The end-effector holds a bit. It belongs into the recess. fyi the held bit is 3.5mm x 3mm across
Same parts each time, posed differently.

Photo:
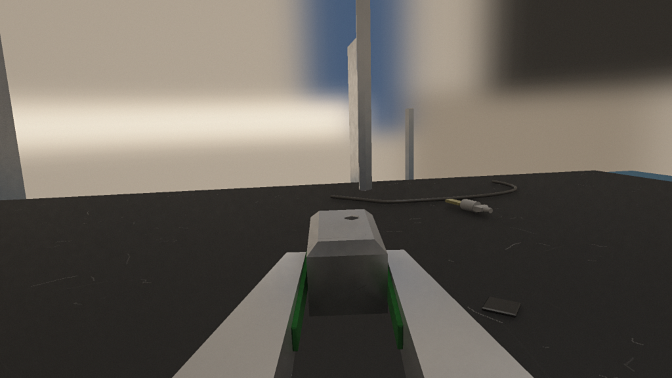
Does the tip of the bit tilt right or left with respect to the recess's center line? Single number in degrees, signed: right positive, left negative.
0
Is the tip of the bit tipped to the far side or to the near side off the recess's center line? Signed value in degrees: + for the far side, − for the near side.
0
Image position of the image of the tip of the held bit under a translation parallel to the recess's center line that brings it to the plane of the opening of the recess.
[365, 218]

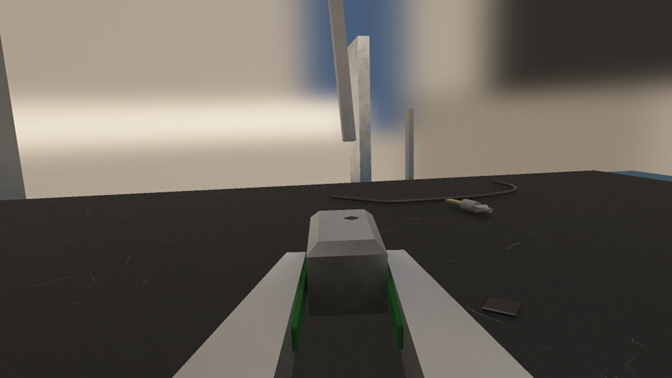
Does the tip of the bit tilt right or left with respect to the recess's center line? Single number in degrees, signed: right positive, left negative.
4
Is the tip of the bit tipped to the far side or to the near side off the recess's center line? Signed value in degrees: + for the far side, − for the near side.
-3
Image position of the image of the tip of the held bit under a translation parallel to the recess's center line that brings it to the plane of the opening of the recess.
[351, 214]

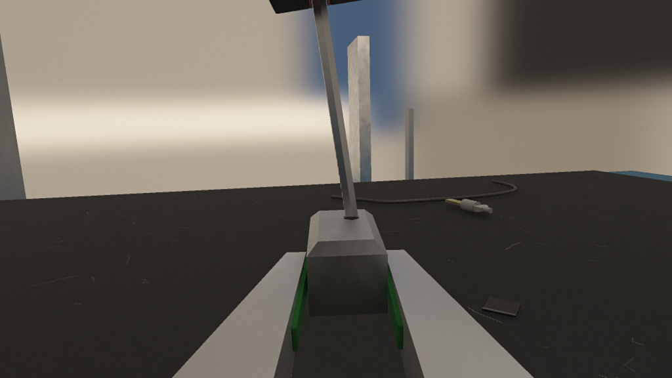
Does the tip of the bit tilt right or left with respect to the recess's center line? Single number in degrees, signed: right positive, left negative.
7
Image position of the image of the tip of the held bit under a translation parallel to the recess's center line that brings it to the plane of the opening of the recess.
[351, 217]
